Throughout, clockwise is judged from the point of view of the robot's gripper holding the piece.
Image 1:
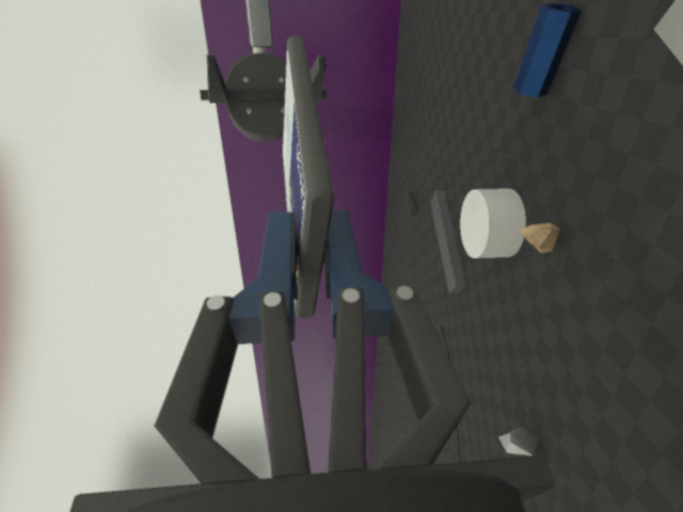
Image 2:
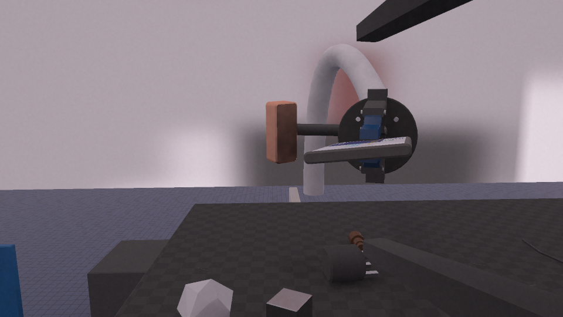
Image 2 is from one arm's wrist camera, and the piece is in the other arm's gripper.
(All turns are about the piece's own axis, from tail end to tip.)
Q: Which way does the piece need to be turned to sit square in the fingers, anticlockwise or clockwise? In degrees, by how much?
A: 7 deg anticlockwise

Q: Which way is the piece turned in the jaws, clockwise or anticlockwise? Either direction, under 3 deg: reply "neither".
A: clockwise
